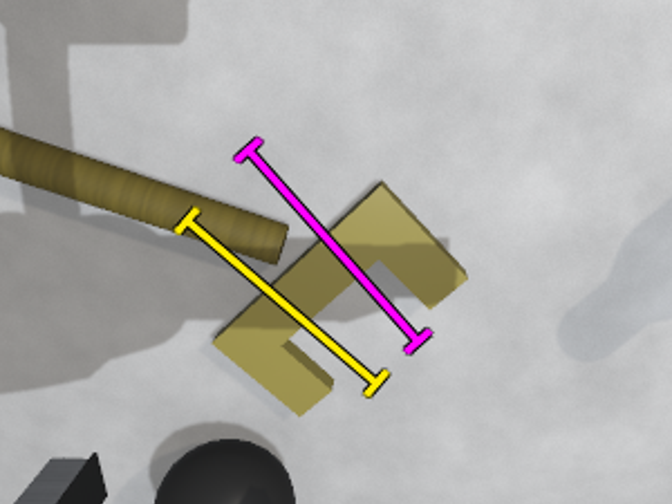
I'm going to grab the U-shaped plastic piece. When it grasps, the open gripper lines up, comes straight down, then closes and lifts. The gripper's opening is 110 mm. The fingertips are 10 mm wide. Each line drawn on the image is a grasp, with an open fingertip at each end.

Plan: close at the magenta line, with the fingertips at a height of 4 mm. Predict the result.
It's held firmly, and lifts cleanly.
